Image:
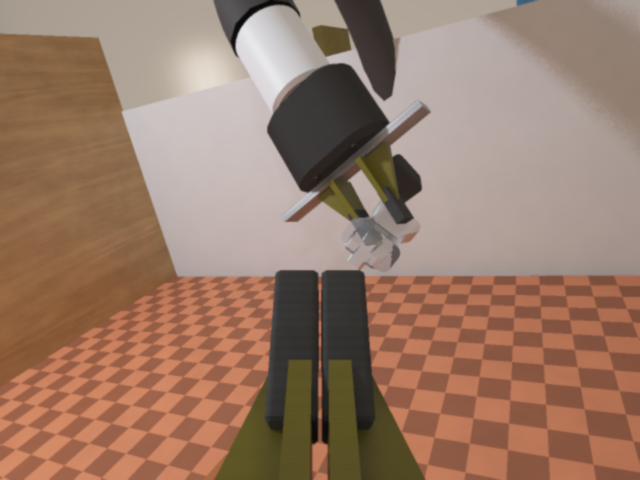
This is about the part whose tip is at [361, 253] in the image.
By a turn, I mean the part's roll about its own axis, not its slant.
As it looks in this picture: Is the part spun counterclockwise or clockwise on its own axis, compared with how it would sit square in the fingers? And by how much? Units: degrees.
Counterclockwise, 16.8°
